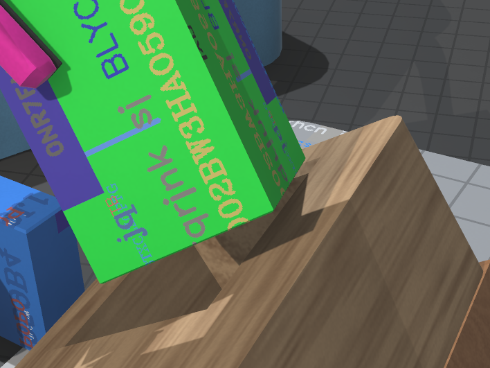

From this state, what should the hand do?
Swing the grasped object's tail end 6 deg left and 8 deg towards the camera, pivoting on its tip. Turn it 22 deg clockwise, as seen from its tail end. Shift the grasped object 9 mm left and 12 mm away from the camera. Then push it straight in.
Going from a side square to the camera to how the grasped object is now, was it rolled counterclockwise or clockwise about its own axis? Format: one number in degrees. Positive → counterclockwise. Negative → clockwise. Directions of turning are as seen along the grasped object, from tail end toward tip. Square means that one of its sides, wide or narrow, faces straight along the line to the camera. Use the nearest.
-17
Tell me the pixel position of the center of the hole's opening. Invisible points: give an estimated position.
(186, 251)
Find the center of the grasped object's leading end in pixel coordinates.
(212, 216)
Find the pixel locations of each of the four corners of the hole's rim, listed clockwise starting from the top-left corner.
(173, 212), (310, 163), (203, 304), (54, 345)
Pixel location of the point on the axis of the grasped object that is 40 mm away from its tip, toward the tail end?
(126, 39)
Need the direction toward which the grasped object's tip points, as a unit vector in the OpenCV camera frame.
[0.43, 0.89, 0.18]
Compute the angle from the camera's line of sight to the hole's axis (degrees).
73 deg
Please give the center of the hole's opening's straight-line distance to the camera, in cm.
21.7 cm
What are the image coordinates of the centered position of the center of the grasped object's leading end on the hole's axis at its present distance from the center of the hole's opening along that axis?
(169, 225)
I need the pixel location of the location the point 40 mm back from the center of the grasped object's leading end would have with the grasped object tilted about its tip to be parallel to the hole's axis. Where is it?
(107, 50)
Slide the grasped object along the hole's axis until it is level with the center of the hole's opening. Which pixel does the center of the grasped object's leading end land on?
(229, 244)
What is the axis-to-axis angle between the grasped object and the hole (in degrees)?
10 deg
